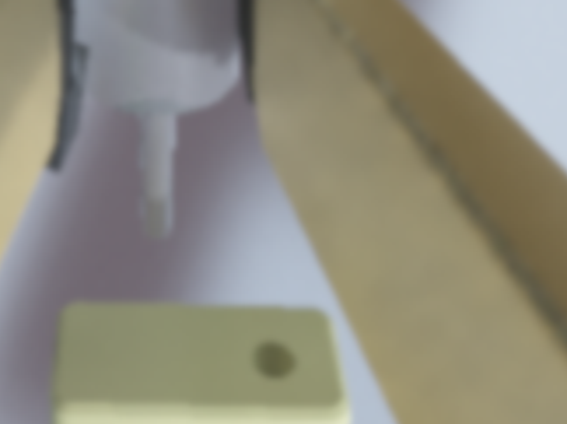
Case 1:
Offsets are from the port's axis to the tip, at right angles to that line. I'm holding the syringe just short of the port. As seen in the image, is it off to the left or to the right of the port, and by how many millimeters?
To the left, 12 mm
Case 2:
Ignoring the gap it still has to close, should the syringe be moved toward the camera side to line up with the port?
Yes
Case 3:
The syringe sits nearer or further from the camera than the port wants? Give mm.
Further, 16 mm.
